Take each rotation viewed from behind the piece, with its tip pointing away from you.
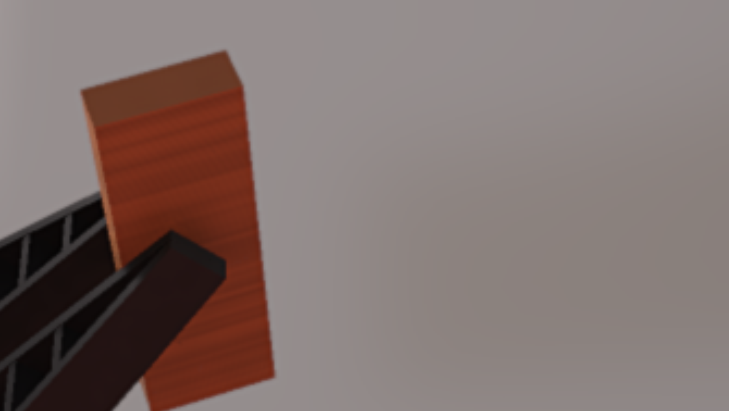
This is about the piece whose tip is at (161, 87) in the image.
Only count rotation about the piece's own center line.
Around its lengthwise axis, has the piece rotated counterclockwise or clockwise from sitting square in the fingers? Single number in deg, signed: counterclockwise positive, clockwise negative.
-17
